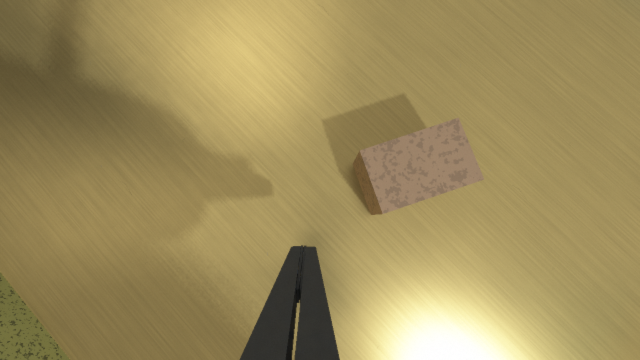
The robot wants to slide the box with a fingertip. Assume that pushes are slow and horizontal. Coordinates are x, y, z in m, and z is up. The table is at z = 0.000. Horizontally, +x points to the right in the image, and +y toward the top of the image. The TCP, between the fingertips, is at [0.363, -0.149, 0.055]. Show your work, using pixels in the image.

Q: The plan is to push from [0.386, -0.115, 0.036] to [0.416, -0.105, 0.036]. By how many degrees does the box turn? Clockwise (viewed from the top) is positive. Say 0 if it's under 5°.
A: Center of mass: [410, 170]
Path: [343, 192] to [392, 175]
The line of the push goes through the center of mass.
That leaves almost no lever to turn it.
Answer: 0
